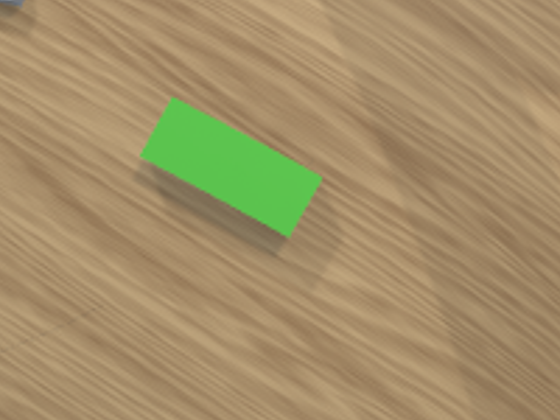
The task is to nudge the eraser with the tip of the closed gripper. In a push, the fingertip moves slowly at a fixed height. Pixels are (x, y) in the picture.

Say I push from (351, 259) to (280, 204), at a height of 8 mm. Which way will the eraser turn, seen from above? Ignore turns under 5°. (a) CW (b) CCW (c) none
c

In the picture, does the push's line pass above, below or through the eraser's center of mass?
Through it

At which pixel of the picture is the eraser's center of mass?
(231, 166)

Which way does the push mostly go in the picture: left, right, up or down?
left
